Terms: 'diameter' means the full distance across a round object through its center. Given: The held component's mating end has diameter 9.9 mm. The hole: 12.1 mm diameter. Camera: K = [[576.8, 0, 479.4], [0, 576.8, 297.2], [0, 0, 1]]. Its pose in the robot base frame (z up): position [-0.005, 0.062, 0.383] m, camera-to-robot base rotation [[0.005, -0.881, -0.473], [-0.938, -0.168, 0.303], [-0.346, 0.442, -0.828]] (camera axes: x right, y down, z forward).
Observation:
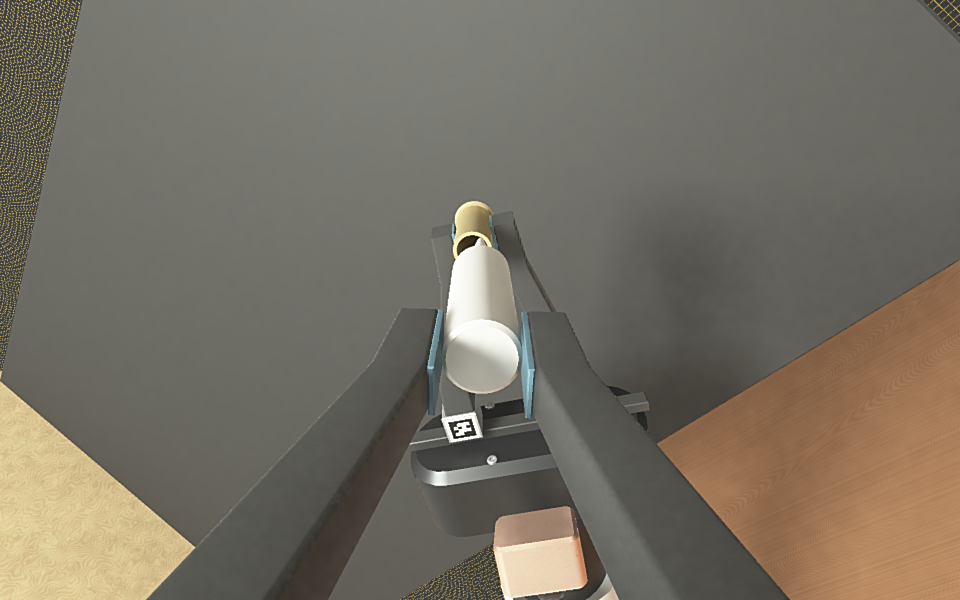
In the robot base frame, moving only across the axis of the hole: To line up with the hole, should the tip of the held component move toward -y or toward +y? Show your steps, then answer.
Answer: Move to the right ≈ -2.8 mm, along [-0.06, -0.94, -0.33]
Move further from the camera ≈ 7.1 mm, along [-1.00, 0.03, 0.09]
y: -2.8 × -0.94 + 7.1 × 0.03 = 2.8 mm
=> +y
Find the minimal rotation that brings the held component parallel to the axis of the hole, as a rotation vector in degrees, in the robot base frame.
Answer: [-1, -4, -1]
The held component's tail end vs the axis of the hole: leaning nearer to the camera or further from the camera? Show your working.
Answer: Tip at [480, 240]
50 mm back along its center line: [481, 286]
If it were straight, that would be at [478, 298]
The difference has a component of 11.1 px nearer to the camera
At about 3.32 px/mm, that's 11.1 / 3.32 = 3.3 mm
Its tail end leans asin(3.3 / 50) = 4° that way, so its tip points further from the camera
=> nearer
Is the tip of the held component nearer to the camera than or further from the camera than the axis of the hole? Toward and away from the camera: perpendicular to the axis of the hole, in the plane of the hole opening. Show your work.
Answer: Tip at [480, 240], hole at [472, 250]
Gap along the axis ≈ 9.1 mm
Pushed straight in, it lands at [481, 232]
Its miss has a component of 18.0 px nearer to the camera
Scale that way ≈ 2.55 px/mm
Offset = 18.0 / 2.55 = 7.1 mm
=> nearer
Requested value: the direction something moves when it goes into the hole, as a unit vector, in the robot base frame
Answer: [-0.07, 0.33, -0.94]
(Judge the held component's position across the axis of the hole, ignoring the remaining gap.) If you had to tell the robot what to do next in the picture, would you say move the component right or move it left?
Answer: I'd say move it left.
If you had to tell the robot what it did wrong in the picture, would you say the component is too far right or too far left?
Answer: I'd say it's too far right.
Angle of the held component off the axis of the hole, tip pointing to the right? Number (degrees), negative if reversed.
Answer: -1
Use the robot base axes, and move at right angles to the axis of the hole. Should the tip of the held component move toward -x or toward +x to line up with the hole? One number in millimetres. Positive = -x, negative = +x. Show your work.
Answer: Move to the right ≈ -2.8 mm, along [-0.06, -0.94, -0.33]
Move further from the camera ≈ 7.1 mm, along [-1.00, 0.03, 0.09]
x: -2.8 × -0.06 + 7.1 × -1.0 = -6.9 mm
=> +6.9
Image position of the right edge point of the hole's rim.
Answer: [488, 251]
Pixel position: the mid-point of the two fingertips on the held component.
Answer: [482, 331]
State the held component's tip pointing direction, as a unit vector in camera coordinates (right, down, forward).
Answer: [0.00, -0.35, 0.94]
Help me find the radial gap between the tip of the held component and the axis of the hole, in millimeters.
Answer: 7.6
